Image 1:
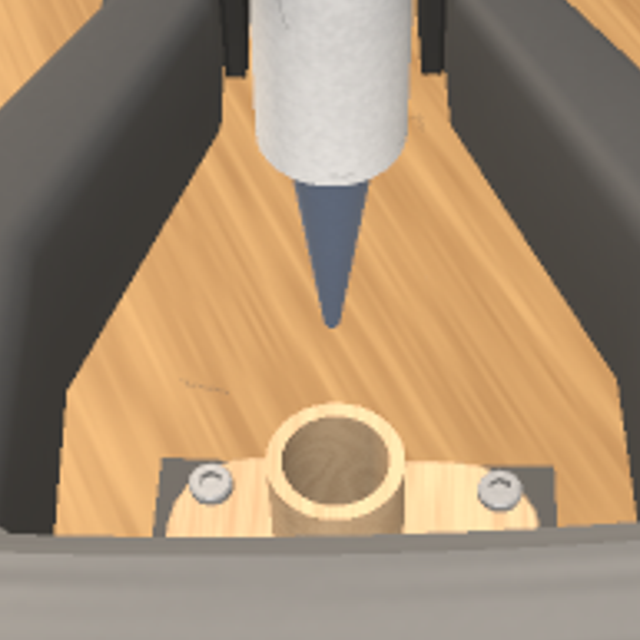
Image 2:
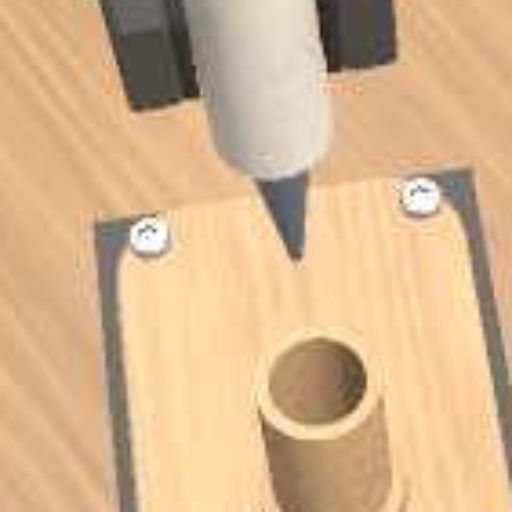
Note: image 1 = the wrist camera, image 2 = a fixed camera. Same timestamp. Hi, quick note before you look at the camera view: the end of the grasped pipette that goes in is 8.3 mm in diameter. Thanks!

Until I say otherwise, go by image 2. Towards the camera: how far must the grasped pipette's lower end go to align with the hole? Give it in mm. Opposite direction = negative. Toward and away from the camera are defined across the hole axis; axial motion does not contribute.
1.5

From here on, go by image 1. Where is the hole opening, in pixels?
(335, 460)

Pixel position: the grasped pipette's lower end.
(332, 321)

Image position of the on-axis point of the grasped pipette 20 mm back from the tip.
(331, 191)

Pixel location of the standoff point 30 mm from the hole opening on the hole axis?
(330, 304)

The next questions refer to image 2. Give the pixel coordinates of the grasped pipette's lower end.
(296, 255)

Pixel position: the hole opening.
(317, 381)

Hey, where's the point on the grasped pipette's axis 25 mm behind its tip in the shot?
(275, 142)

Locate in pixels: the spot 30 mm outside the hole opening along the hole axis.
(299, 263)

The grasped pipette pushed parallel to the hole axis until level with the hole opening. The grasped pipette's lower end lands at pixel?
(314, 371)

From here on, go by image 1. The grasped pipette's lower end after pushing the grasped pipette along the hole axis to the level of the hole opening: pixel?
(337, 471)

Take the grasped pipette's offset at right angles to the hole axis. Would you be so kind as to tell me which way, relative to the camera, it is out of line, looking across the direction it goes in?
Toward the camera

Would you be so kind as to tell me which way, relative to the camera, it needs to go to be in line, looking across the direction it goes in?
Away from the camera

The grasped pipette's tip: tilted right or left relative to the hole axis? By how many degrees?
1 degree left
